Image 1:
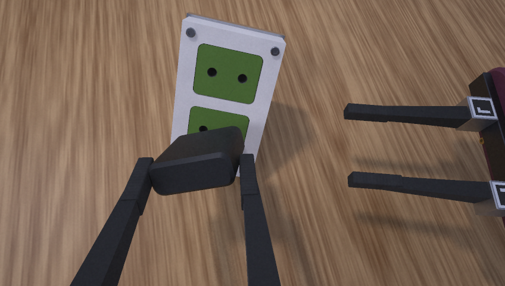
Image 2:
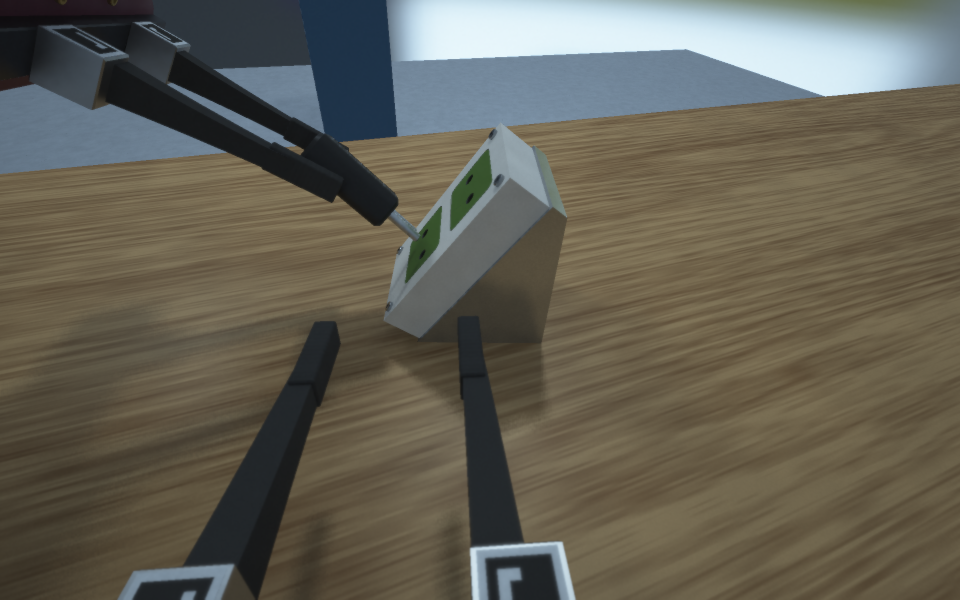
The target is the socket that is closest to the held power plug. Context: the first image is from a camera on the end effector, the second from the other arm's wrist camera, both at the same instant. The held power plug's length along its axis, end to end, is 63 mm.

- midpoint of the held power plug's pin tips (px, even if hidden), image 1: (216, 133)
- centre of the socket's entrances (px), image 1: (217, 132)
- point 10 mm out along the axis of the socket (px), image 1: (215, 139)
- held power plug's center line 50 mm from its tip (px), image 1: (196, 165)
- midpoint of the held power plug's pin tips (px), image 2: (416, 235)
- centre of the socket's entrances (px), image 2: (423, 243)
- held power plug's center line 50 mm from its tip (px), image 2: (336, 166)
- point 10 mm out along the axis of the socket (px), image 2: (407, 234)
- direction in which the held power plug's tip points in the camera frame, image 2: [0.70, 0.60, 0.38]
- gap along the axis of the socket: 6 mm
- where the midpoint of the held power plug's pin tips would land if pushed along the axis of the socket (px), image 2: (425, 241)
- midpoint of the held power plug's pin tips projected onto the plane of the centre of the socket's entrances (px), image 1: (217, 129)
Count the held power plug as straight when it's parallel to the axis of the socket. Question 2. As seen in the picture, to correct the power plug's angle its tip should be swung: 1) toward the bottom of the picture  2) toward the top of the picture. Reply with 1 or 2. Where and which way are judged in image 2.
2
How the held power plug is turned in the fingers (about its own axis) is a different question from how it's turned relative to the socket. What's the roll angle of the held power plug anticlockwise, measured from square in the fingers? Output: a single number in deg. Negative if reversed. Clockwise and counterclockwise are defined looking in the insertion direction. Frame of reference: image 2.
11.8
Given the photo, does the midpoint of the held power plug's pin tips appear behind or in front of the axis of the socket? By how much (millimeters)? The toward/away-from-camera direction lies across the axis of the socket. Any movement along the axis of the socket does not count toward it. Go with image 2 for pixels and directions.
in front, 1 mm
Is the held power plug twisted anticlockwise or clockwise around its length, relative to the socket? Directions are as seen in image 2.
anticlockwise
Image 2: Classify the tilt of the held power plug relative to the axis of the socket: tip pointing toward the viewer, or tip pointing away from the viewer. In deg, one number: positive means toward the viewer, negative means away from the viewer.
3.0
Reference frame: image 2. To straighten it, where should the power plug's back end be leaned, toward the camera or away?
It should be leaned toward the camera.
